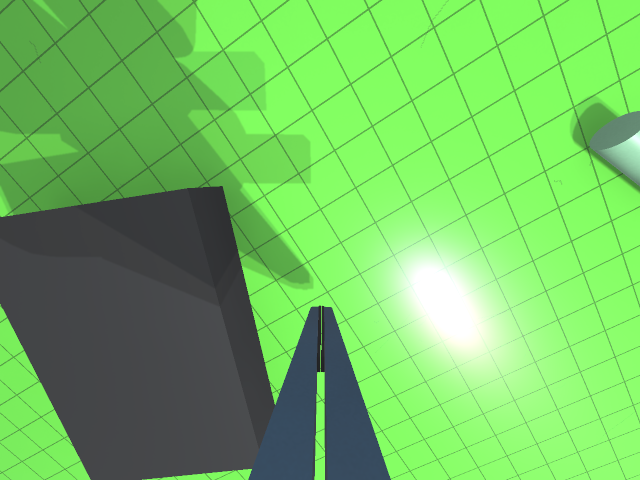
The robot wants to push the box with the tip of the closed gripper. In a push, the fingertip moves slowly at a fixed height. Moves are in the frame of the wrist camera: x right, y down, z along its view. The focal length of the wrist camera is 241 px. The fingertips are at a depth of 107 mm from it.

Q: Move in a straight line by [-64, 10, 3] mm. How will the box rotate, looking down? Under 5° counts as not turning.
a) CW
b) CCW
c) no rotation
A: c

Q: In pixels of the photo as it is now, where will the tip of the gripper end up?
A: [181, 331]

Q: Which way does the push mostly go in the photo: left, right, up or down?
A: left

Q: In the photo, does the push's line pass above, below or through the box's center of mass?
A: Through it

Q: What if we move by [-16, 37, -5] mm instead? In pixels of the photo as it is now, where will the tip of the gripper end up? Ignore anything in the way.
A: [284, 402]

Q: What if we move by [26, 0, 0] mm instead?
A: [380, 311]

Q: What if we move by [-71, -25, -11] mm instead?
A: [142, 257]
